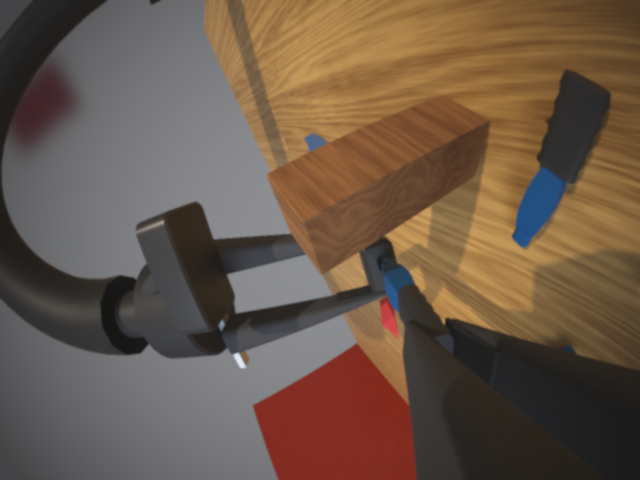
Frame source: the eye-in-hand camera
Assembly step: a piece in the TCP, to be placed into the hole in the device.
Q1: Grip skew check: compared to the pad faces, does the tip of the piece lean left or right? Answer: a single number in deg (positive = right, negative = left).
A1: -2.1
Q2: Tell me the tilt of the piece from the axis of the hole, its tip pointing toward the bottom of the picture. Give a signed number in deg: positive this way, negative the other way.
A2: -1.3
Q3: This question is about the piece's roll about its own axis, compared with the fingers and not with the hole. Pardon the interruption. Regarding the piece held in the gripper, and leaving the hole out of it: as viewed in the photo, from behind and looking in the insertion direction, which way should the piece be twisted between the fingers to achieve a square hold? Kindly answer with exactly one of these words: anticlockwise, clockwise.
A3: clockwise
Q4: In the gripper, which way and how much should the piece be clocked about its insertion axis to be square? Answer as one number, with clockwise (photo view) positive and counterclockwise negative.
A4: 11.8°
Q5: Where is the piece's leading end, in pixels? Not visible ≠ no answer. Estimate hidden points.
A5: [386, 265]
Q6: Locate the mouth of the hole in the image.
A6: [383, 263]
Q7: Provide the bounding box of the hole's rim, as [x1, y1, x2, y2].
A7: [377, 254, 390, 271]
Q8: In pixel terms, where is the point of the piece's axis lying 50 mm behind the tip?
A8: [411, 307]
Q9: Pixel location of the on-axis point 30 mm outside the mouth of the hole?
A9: [399, 282]
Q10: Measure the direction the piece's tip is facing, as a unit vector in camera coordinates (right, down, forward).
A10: [-0.02, -0.27, 0.96]
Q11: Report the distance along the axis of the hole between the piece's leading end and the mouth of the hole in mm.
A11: 4.2 mm
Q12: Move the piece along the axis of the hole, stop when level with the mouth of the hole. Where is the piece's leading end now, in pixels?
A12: [384, 263]
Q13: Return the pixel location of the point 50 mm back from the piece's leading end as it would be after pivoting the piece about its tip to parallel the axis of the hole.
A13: [417, 305]
